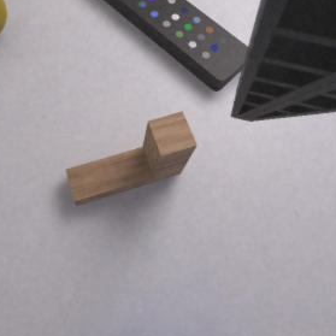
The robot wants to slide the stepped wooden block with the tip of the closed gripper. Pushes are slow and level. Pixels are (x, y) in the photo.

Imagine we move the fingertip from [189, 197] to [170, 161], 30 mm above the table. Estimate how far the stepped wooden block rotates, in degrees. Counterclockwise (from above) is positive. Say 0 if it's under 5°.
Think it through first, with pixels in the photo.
In the photo, it goes mostly up.
The center of mass is at [142, 160].
The push's line passes right of the center of mass.
Pushing up, right of the center of mass, turns it counterclockwise.
Answer: 11
